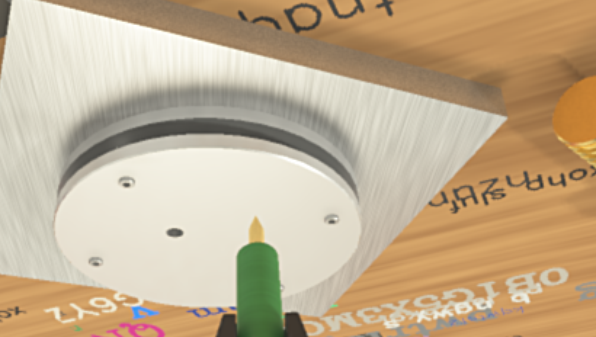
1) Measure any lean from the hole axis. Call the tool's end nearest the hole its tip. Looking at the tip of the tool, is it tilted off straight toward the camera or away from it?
Away

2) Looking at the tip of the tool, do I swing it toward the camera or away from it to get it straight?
Toward

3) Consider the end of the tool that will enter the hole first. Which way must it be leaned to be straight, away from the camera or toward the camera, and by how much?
Toward the camera, 20°

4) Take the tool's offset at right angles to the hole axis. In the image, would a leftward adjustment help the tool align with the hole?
Yes

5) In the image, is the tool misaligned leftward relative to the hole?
No

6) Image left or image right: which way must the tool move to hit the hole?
Image left

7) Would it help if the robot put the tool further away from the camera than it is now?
Yes
